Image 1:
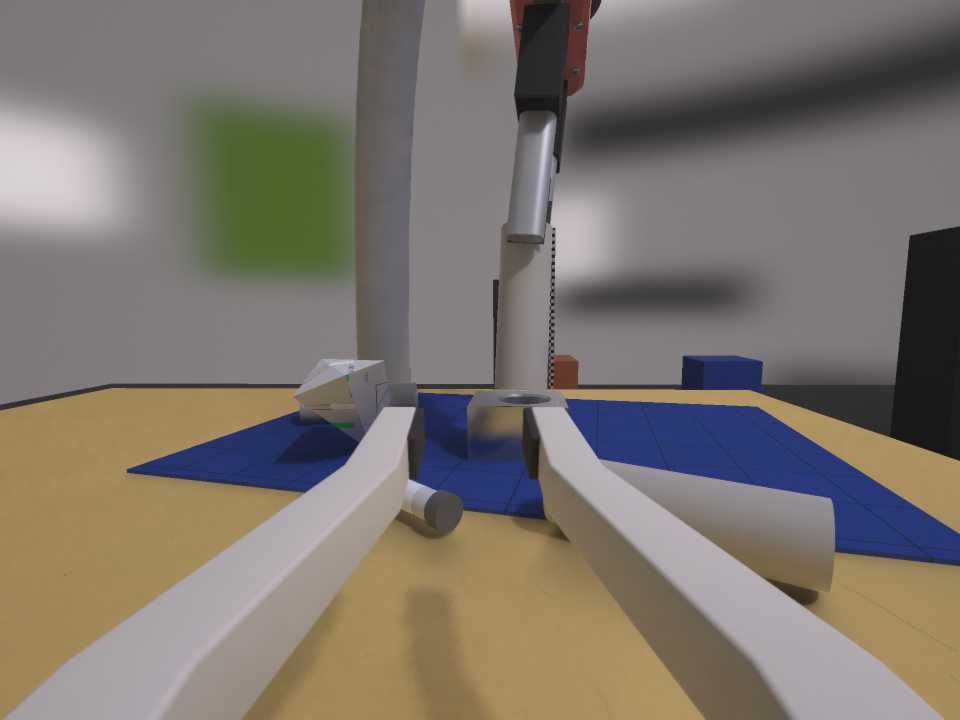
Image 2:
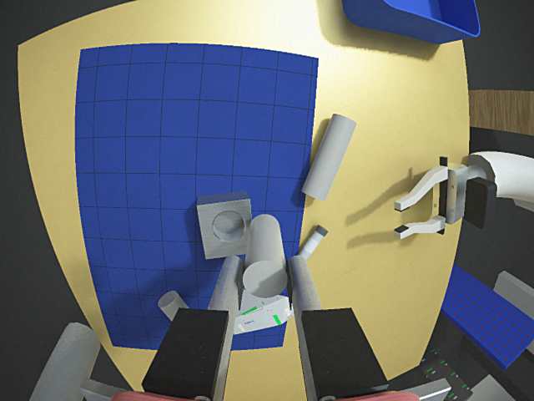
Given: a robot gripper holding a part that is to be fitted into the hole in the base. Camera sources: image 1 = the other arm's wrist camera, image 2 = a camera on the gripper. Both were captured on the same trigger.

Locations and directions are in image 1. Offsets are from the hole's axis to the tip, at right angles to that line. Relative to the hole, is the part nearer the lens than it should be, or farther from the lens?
Nearer

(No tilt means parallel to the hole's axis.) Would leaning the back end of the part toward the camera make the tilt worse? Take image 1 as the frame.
No

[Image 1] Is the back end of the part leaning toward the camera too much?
No

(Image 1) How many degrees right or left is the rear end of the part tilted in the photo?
2° right.

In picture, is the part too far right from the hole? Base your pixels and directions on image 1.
No
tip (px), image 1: [520, 389]
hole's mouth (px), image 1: [524, 398]
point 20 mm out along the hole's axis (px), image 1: [524, 367]
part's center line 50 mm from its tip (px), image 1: [523, 300]
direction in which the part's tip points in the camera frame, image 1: [-0.05, 1.00, -0.07]
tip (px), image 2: [264, 228]
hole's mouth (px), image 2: [228, 226]
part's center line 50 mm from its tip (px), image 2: [264, 251]
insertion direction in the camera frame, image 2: [-0.19, -0.29, 0.94]
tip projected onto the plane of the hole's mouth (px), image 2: [262, 223]
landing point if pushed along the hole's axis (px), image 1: [520, 410]
